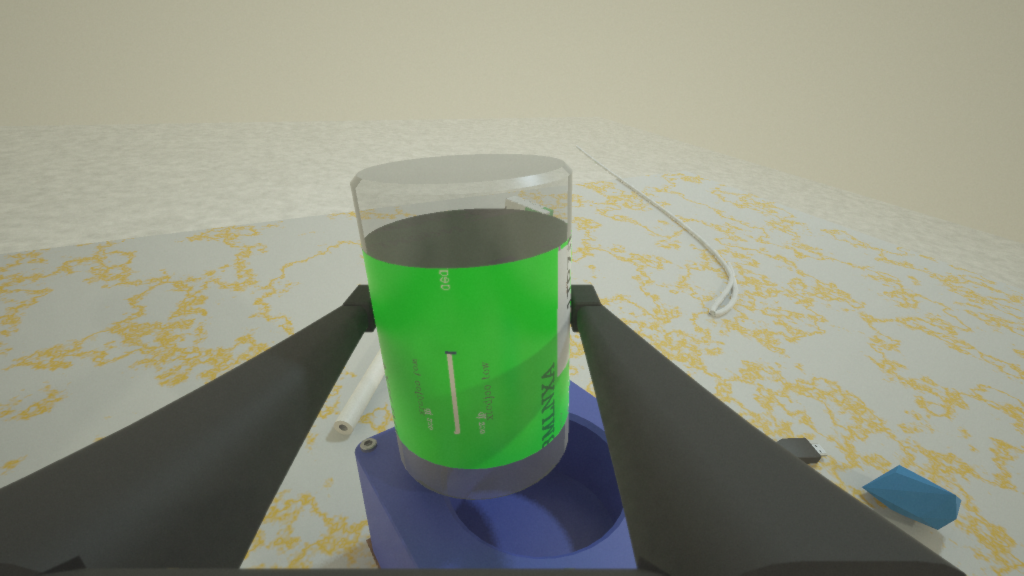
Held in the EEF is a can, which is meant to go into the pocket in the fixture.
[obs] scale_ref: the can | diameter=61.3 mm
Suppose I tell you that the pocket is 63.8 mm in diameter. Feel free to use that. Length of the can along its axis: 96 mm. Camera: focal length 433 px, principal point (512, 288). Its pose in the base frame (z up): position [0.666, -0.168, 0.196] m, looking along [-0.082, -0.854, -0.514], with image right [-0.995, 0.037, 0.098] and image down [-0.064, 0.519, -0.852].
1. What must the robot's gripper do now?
Swing the can's rear end 2° right, pivoting on its leading end. Move the can 1.86 cm right and 0.82 cm to the near side. Then slide it straight in.

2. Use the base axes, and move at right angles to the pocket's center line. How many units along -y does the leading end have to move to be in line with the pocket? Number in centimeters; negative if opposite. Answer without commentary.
-0.87

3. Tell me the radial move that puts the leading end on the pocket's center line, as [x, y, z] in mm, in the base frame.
[-18.2, 8.7, 2.9]

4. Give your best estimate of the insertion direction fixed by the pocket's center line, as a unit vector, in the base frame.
[-0.09, 0.14, -0.99]

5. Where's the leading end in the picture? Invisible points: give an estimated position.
(484, 433)

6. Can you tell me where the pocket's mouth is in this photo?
(535, 467)

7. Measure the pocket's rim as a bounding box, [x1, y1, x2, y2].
[447, 409, 626, 552]

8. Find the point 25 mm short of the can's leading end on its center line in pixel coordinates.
(480, 376)

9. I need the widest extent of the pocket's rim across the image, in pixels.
180

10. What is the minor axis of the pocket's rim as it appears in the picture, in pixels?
141

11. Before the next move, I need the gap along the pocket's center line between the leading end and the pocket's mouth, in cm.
0.83

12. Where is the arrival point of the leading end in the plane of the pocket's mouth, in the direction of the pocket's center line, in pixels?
(485, 450)

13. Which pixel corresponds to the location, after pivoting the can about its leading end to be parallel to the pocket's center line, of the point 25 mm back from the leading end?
(482, 376)

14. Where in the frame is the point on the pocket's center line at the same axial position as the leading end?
(536, 449)
